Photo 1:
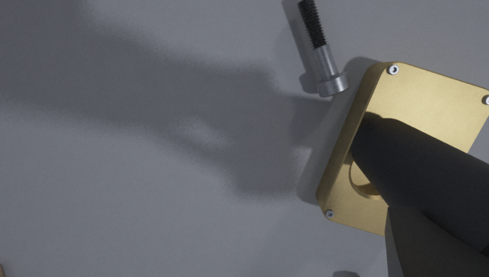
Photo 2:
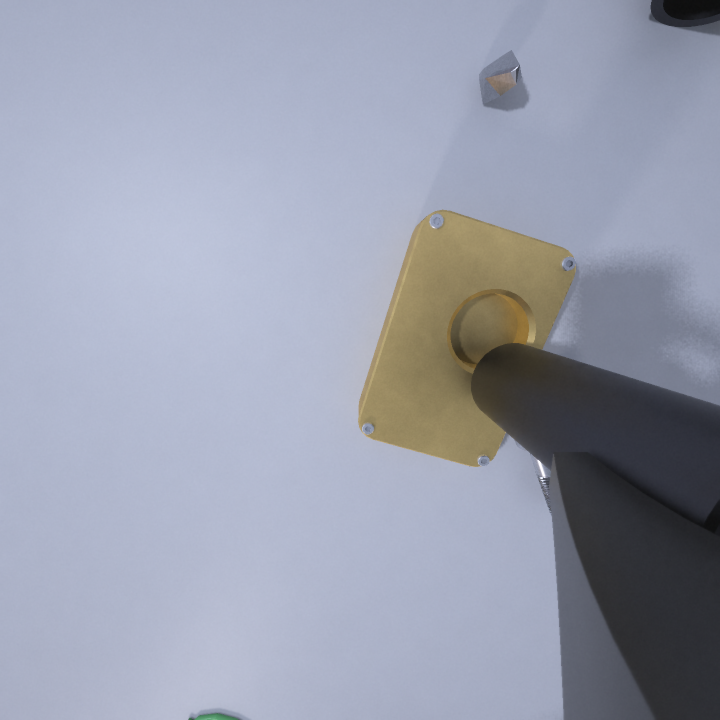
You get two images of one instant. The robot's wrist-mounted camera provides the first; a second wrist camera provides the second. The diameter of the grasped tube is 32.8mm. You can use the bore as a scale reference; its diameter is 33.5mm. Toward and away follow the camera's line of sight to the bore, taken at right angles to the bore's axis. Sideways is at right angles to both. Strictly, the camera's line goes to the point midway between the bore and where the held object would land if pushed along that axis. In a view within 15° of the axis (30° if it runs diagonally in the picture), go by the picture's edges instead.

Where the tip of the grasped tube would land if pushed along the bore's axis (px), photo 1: [374, 142]
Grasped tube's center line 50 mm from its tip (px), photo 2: [602, 434]

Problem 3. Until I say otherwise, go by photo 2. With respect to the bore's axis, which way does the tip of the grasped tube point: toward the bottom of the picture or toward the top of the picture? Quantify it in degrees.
Down, 4°

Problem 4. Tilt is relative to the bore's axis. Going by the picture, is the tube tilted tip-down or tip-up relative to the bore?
tip-down

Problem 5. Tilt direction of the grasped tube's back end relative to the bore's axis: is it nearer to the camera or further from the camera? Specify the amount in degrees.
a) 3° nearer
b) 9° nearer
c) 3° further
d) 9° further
c

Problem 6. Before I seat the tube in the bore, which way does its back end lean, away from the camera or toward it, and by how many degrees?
Away from the camera, by 3 degrees.
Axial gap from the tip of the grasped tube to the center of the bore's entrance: 0.98 cm
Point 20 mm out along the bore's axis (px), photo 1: [398, 186]
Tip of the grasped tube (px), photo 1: [382, 147]
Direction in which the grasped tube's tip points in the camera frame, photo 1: [0.12, -0.29, 0.95]

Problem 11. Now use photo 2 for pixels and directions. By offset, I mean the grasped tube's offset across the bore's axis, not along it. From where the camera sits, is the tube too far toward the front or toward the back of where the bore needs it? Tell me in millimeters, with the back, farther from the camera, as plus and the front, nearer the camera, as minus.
+14.4 mm

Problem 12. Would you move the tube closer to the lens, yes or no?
Yes
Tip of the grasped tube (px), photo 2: [510, 382]
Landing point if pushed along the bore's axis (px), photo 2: [500, 375]
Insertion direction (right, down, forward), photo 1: [0.04, -0.26, 0.96]
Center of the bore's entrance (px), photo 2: [491, 334]
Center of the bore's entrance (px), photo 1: [380, 171]
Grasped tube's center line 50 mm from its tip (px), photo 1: [437, 192]

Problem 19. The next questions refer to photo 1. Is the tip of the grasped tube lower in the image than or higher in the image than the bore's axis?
Higher
